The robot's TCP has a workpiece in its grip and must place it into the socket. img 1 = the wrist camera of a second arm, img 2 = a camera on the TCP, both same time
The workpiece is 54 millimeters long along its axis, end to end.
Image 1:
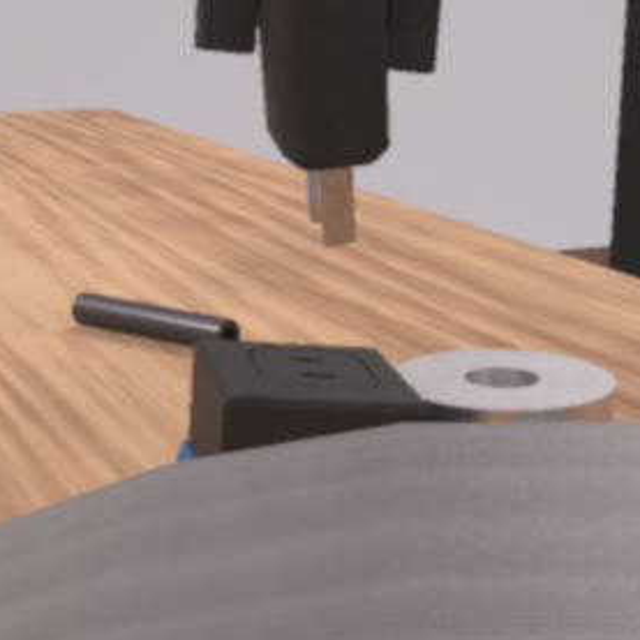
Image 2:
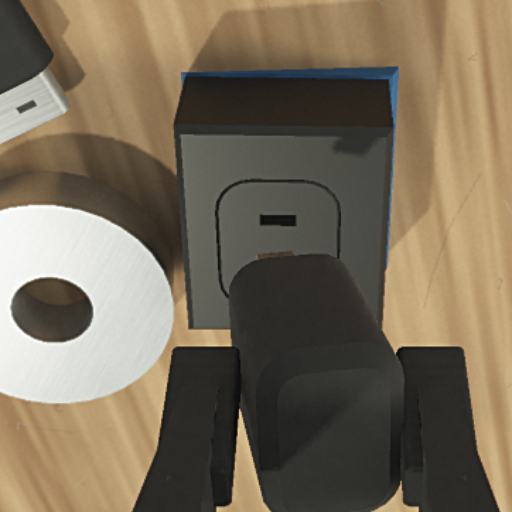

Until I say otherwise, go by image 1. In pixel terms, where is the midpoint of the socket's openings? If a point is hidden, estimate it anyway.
(312, 367)
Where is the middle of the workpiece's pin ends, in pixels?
(332, 232)
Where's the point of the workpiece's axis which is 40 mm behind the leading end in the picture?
(320, 19)
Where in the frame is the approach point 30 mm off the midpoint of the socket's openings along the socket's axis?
(325, 222)
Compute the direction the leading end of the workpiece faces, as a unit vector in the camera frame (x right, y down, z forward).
[0.02, 0.82, 0.57]
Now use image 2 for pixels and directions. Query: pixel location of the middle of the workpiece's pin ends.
(275, 289)
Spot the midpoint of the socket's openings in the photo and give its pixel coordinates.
(278, 247)
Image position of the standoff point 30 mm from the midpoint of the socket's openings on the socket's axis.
(272, 335)
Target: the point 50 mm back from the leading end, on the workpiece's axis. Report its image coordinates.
(329, 430)
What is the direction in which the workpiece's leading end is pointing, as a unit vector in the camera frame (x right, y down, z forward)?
[-0.19, -0.44, 0.88]
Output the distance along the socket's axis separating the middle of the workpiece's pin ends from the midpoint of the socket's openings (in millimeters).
29.8 mm
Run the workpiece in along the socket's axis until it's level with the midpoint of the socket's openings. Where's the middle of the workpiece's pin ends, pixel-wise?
(281, 204)
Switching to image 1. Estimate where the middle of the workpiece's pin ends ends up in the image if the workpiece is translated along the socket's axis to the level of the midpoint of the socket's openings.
(319, 380)
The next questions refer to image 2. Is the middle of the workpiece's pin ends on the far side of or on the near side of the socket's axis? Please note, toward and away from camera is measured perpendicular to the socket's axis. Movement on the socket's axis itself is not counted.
near side
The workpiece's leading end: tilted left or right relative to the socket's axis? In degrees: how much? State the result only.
left, 10°
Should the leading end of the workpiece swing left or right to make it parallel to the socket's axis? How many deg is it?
right, 10°
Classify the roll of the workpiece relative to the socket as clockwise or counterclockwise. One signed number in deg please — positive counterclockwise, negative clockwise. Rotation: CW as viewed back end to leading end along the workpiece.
1
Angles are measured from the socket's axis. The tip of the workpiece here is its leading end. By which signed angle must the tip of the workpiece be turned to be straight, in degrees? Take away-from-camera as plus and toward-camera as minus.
-12°
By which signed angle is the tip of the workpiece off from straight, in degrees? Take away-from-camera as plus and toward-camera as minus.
+12°
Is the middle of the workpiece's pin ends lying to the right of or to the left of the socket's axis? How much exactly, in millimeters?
0.0 mm
